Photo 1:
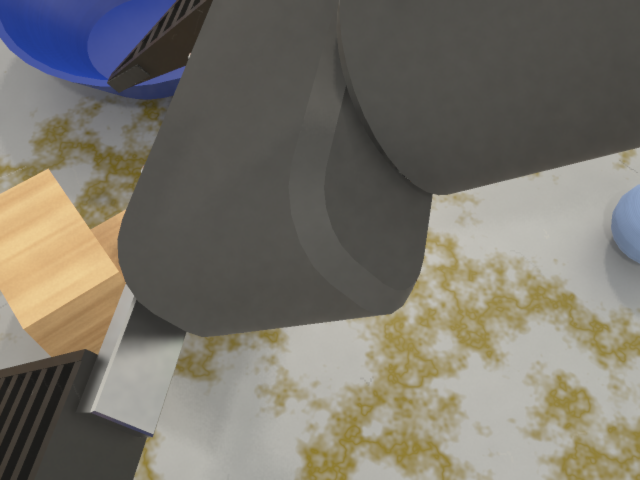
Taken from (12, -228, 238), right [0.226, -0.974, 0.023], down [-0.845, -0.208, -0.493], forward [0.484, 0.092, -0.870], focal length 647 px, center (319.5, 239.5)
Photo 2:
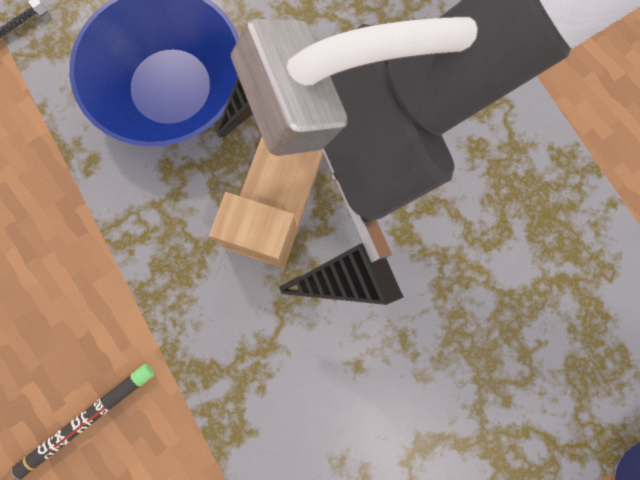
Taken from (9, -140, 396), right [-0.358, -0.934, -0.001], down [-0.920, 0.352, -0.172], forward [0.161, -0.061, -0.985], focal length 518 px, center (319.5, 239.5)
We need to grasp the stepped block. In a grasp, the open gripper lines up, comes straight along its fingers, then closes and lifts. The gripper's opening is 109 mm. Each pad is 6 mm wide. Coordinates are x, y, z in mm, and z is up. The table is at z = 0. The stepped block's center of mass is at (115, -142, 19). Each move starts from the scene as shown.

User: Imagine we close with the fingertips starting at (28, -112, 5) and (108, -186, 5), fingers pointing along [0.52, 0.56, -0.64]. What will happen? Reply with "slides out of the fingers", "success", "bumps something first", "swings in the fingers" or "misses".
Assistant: misses

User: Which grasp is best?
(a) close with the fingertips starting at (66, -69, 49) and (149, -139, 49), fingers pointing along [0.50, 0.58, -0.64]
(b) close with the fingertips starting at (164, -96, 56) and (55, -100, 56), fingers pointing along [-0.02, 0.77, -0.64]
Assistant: (a)

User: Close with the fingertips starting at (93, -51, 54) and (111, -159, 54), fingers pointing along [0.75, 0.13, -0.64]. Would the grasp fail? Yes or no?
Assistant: Yes

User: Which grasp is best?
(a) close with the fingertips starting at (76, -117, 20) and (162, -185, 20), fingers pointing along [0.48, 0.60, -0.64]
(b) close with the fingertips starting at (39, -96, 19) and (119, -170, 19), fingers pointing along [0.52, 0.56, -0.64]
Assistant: (b)

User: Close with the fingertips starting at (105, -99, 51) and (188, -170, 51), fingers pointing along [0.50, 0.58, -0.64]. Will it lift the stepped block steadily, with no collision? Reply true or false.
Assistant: false

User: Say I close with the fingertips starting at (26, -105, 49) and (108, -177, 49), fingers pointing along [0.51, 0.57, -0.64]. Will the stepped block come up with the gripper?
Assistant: No.
